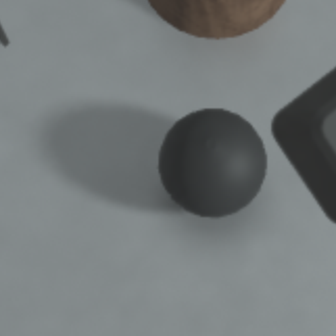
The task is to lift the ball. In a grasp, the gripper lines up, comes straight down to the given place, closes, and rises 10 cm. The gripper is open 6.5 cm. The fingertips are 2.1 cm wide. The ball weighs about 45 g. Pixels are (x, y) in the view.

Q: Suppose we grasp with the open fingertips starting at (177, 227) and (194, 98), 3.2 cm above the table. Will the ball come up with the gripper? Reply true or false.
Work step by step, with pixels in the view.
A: Way in: clear.
The fingers overlap it by 2.0 cm from their tips.
Width at the pads: 4.9 cm
Once gripped, the pads press on it about 15° from head-on.
Weight: about 45 g
Center of mass: (212, 163), 1.2 cm horizontally from the middle of where it's gripped
The pads can hold that.
Answer: true
